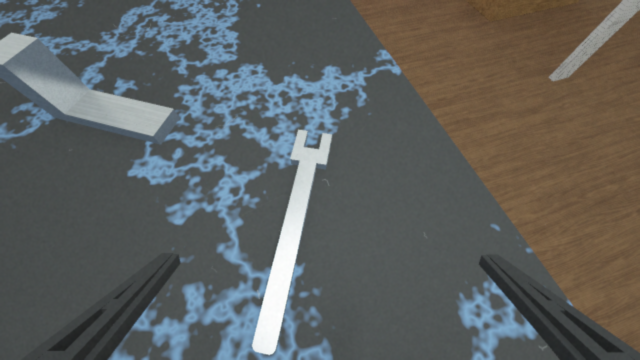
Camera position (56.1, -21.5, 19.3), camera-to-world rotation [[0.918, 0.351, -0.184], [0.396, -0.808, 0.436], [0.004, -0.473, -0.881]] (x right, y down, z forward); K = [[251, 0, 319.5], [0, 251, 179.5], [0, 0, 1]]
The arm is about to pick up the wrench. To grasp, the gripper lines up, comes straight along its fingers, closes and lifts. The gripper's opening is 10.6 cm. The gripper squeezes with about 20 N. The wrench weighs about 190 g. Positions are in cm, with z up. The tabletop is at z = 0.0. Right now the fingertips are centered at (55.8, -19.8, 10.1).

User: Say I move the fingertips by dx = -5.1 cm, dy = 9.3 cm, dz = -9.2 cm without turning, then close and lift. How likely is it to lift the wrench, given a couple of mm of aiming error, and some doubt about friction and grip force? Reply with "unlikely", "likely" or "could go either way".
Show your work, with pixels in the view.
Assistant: Open fingertips: (251, 155) and (372, 156)
Their height above the table: 0.9 cm
Way in: clear.
The fingers overlap it by 0.1 cm from their tips.
They meet a corner or a slope.
That's too steep for friction to hold.
Answer: unlikely

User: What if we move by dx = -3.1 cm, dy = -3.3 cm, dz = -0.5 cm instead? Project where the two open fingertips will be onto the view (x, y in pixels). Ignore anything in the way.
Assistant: (48, 314) and (364, 315)
